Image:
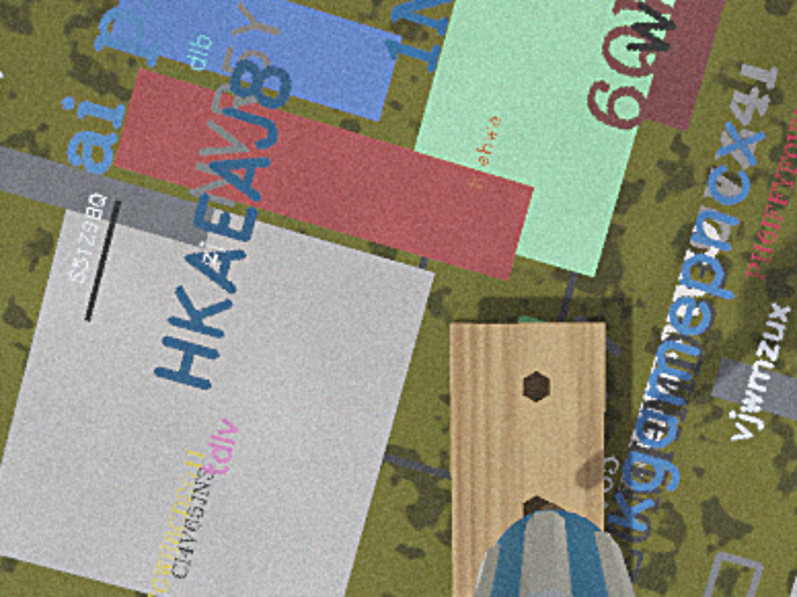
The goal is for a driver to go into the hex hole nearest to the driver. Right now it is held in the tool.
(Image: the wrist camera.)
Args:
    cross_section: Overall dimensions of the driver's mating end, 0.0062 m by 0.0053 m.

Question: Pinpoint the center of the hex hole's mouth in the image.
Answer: x=536, y=510

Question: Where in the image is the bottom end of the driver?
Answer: x=551, y=516

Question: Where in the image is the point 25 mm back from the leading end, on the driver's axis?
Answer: x=552, y=542

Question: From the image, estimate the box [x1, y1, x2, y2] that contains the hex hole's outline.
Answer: [523, 495, 550, 525]

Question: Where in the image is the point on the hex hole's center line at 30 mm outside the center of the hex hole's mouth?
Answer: x=541, y=540

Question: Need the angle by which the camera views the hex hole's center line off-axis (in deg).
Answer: 11

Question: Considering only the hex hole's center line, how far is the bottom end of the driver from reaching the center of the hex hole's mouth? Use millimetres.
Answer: Unclear from nearly end-on: roughly 2 to 26 mm. A look from the side would settle it.

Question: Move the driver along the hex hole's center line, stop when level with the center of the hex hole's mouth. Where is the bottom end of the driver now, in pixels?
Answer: x=549, y=507

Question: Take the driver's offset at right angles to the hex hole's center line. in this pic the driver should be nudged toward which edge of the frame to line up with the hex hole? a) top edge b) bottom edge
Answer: b

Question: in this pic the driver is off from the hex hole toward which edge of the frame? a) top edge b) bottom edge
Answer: a

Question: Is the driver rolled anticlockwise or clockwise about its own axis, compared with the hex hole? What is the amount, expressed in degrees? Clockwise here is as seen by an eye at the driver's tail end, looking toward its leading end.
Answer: 0 deg

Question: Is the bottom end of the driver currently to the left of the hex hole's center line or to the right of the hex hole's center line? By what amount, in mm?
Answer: 2.8 mm right

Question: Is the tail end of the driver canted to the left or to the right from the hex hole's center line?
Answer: Left
